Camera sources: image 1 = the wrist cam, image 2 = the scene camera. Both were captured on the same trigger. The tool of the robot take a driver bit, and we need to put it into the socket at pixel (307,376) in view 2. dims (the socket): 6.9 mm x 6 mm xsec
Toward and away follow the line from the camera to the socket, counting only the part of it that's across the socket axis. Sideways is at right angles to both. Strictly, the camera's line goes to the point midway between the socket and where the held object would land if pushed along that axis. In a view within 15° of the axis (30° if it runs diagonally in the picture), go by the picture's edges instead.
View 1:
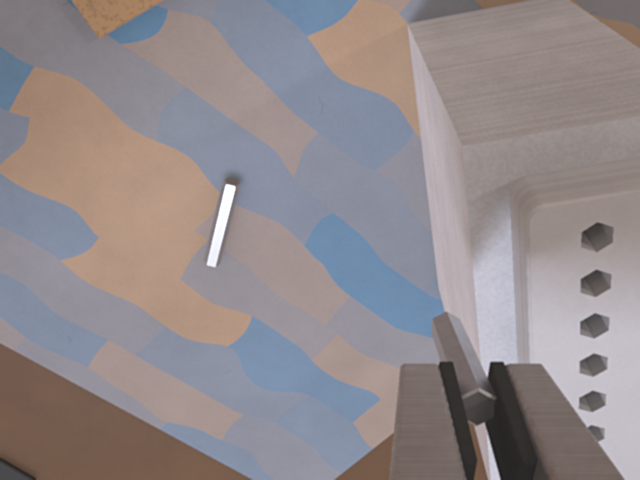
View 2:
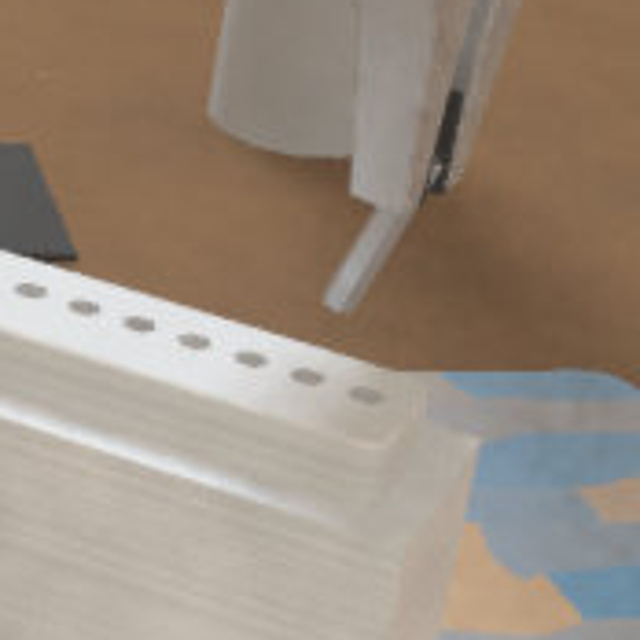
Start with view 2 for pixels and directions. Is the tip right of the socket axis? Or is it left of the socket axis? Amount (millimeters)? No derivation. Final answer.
right, 3 mm

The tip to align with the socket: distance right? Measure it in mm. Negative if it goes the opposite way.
-3

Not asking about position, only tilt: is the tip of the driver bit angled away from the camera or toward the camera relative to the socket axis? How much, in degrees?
away, 5°

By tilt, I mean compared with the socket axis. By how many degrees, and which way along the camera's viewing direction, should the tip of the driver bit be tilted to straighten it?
5° toward the camera

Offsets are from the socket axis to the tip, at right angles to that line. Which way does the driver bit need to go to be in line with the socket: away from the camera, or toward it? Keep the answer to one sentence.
It needs to go toward the camera.

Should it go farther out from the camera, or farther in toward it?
Farther in toward the camera, 31 mm.

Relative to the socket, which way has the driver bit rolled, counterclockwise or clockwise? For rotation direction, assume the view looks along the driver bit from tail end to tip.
clockwise
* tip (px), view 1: (445, 325)
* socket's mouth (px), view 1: (595, 283)
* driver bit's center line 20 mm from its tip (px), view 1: (460, 364)
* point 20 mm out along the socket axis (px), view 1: (635, 348)
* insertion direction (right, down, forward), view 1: [0.00, -0.52, 0.85]
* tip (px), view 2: (336, 304)
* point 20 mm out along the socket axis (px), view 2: (326, 279)
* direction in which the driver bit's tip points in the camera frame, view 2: [-0.34, 0.79, 0.50]
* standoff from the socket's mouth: 1 mm
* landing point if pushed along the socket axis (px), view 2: (336, 309)
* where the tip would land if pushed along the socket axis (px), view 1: (444, 322)

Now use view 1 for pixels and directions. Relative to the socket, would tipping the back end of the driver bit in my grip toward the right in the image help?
No

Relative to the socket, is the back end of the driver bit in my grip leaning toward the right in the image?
Yes
